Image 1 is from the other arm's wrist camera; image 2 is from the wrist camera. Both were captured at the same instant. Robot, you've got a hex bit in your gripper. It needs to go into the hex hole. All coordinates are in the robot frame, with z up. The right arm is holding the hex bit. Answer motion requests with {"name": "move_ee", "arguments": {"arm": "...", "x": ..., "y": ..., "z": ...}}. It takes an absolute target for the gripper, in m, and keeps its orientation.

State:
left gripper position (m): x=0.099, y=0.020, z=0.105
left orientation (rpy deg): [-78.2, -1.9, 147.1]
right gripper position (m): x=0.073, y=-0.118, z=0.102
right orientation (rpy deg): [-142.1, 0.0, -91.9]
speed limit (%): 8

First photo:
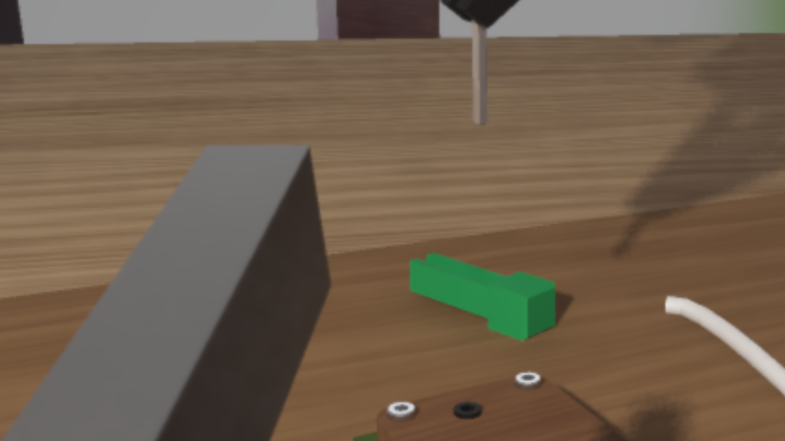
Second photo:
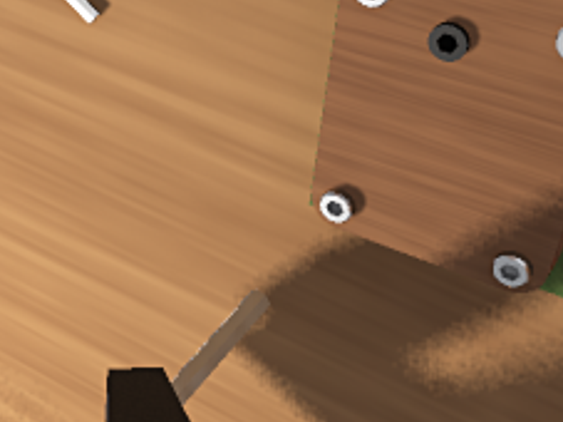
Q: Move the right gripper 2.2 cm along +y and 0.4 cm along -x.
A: {"name": "move_ee", "arguments": {"arm": "right", "x": 0.069, "y": -0.096, "z": 0.102}}
